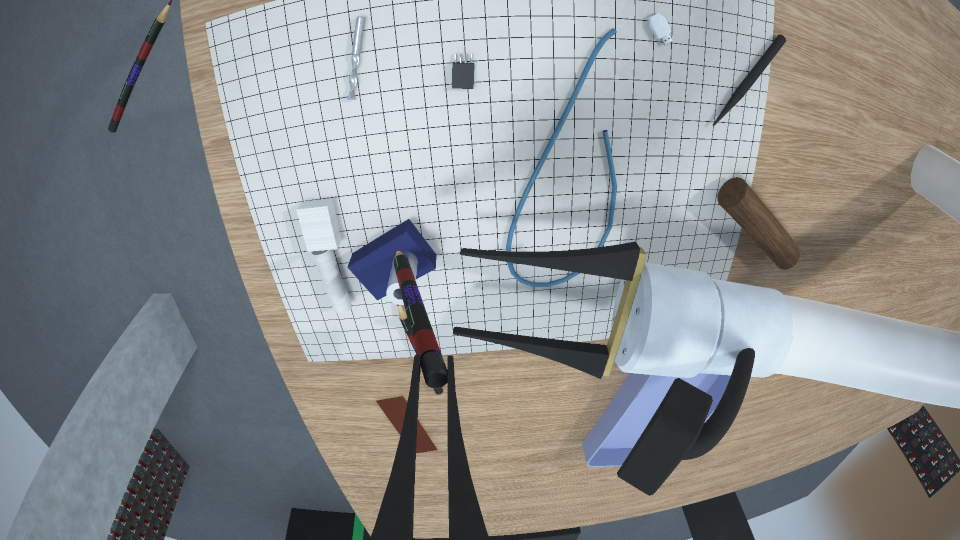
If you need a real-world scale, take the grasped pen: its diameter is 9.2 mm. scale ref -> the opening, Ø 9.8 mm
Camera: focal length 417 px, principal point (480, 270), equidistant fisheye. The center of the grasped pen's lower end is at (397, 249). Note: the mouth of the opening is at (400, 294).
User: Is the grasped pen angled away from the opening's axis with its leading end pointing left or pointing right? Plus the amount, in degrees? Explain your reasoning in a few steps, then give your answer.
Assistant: Leading end at (397, 249)
50 mm back along its center line: (407, 284)
If it were straight, that would be at (387, 298)
The difference has a component of 17.3 px right
At about 1.88 px/mm, that's 17.3 / 1.88 = 9.2 mm
Its back end leans asin(9.2 / 50) = 11° that way, so its leading end points left
Answer: left, 11°
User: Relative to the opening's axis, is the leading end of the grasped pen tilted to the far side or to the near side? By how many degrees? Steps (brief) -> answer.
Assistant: Leading end at (397, 249)
50 mm back along its center line: (407, 284)
If it were straight, that would be at (387, 298)
The difference has a component of 14.8 px to the near side
At about 1.51 px/mm, that's 14.8 / 1.51 = 9.8 mm
Its back end leans asin(9.8 / 50) = 11° that way, so its leading end points to the far side
Answer: far side, 11°
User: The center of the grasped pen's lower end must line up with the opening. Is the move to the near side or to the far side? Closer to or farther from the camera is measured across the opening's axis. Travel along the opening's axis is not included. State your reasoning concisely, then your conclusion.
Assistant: Leading end at (397, 249), opening at (400, 294)
Gap along the axis ≈ 6.3 mm
Pushed straight in, it lands at (398, 245)
Its miss has a component of 48.0 px to the near side
Scale that way ≈ 1.23 px/mm
Offset = 48.0 / 1.23 = 39.0 mm
Answer: far side
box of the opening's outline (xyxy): [393, 288, 407, 299]
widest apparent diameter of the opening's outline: 14 px
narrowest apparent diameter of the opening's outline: 11 px
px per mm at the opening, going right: 1.4
